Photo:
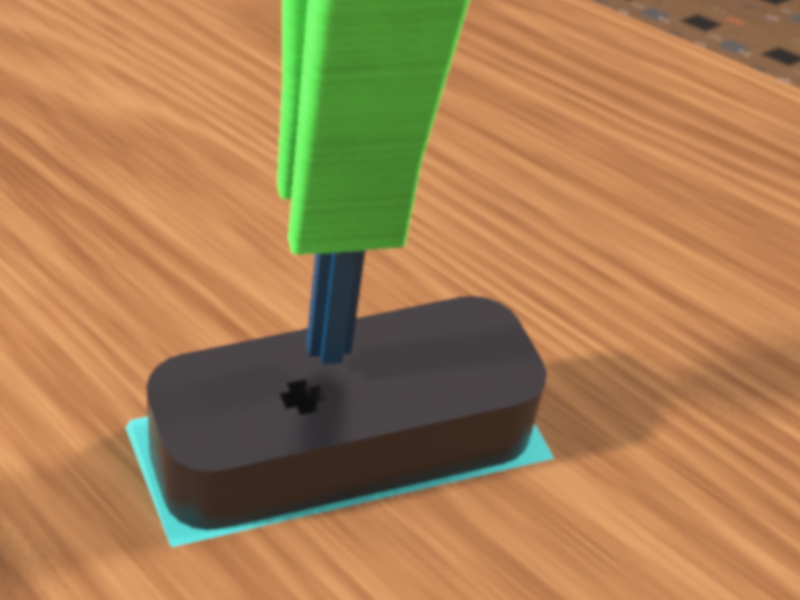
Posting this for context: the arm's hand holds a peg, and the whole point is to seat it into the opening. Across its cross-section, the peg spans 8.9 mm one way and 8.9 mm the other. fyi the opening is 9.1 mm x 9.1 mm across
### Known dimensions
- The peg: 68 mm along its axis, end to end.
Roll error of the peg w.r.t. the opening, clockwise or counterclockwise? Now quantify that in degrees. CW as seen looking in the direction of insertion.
9 deg clockwise

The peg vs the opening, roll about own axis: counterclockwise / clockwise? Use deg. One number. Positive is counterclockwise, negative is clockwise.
-9

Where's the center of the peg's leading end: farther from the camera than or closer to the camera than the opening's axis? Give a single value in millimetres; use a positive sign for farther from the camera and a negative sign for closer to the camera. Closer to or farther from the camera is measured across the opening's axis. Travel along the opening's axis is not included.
8

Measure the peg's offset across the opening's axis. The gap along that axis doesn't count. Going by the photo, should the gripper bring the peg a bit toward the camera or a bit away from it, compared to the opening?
A bit toward the camera, 8 mm.

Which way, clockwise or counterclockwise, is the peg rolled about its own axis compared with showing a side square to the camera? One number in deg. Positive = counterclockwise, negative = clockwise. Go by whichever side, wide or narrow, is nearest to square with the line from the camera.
15

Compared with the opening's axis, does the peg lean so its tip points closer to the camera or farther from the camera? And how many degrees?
1 deg farther
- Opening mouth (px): (303, 396)
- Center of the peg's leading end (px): (328, 349)
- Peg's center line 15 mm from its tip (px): (334, 300)
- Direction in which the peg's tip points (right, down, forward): [-0.02, 0.65, 0.76]
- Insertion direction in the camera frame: [-0.01, 0.67, 0.74]
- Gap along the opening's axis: 6 mm
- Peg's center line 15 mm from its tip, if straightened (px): (333, 299)
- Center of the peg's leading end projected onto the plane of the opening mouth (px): (326, 368)
